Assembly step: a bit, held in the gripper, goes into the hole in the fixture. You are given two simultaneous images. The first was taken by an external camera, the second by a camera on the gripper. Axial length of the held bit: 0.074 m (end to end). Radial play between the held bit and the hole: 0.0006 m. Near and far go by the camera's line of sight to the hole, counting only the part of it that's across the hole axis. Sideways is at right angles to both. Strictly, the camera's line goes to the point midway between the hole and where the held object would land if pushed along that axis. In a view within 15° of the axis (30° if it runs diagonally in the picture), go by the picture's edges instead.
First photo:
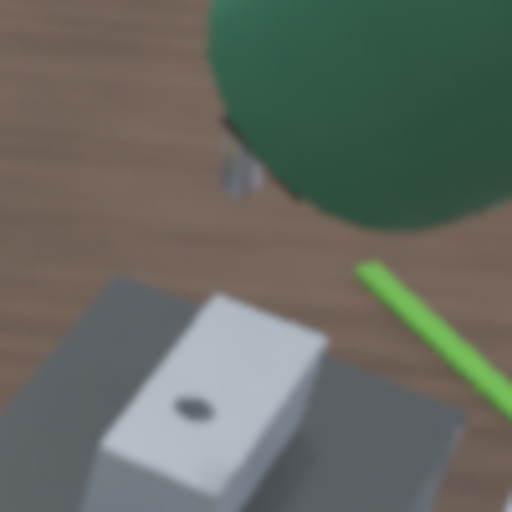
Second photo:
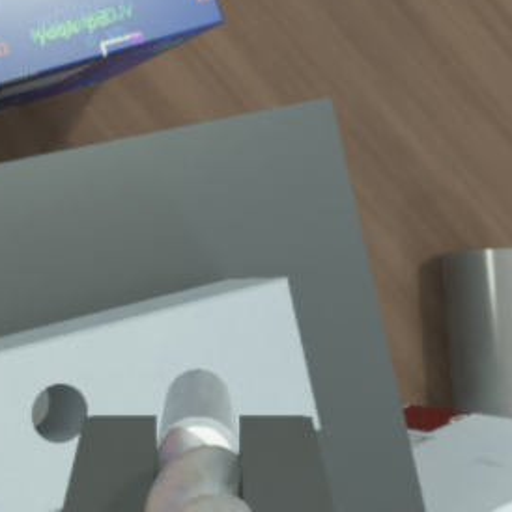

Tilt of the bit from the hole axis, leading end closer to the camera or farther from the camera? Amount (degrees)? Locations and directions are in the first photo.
farther, 21°
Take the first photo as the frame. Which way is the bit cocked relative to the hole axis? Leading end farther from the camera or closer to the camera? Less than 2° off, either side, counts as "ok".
farther
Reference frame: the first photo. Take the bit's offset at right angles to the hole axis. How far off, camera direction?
2.5 mm too far from the camera.
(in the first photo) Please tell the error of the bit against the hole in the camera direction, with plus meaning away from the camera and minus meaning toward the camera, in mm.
+2.5 mm
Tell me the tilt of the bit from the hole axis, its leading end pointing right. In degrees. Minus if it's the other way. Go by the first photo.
6
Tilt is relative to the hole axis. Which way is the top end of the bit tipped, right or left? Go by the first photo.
It's tipped left.
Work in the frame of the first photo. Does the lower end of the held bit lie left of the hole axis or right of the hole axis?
left
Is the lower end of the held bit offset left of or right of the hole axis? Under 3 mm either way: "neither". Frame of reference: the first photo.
left
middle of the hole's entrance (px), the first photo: x=194, y=409
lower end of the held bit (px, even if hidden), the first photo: x=239, y=183
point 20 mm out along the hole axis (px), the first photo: x=223, y=319
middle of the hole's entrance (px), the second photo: x=59, y=413
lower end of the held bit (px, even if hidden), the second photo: x=198, y=401
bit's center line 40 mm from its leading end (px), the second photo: x=198, y=480
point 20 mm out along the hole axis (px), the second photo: x=108, y=427
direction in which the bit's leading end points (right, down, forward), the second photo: [0.00, 0.12, 0.99]
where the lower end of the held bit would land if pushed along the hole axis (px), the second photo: x=65, y=376
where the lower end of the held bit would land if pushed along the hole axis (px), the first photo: x=174, y=394
